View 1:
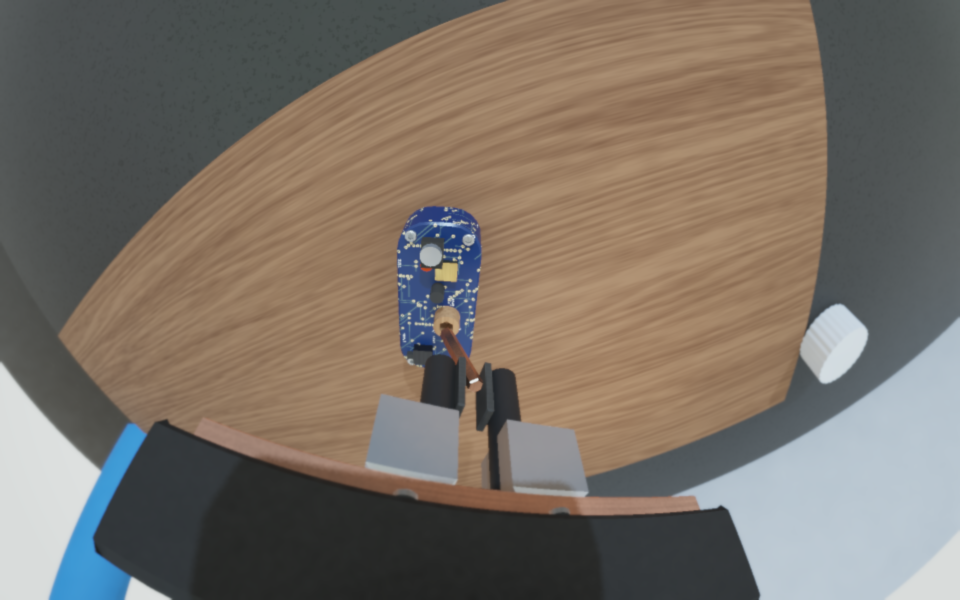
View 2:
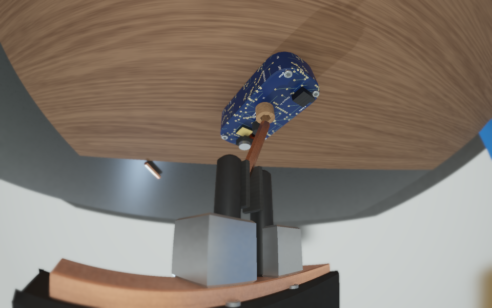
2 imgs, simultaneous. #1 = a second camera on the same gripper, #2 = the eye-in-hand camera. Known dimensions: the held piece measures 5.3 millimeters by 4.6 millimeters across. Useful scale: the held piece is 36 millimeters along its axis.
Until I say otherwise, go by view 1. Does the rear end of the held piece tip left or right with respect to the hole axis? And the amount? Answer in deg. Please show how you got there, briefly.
Tip at (446, 333)
30 mm back along its center line: (469, 375)
If it were straight, that would be at (441, 390)
The difference has a component of 26.6 px right
At about 3.07 px/mm, that's 26.6 / 3.07 = 8.7 mm
Its rear end leans asin(8.7 / 30) = 17° that way, so its tip points left
So: right, 17 deg
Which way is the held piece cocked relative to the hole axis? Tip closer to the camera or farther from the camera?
farther
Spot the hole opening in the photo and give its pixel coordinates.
(446, 327)
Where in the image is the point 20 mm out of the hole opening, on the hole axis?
(443, 362)
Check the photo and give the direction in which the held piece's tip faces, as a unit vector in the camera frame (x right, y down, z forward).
[-0.33, -0.38, 0.87]
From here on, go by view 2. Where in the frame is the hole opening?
(265, 118)
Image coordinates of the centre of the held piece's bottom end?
(265, 123)
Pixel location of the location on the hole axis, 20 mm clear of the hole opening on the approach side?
(268, 148)
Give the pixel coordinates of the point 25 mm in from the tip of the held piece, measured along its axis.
(250, 161)
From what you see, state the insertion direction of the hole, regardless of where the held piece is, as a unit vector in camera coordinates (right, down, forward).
[-0.02, -0.85, 0.52]
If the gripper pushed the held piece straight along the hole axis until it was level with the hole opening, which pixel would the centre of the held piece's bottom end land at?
(265, 118)
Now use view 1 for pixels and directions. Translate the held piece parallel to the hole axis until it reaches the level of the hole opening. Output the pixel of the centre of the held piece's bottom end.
(446, 327)
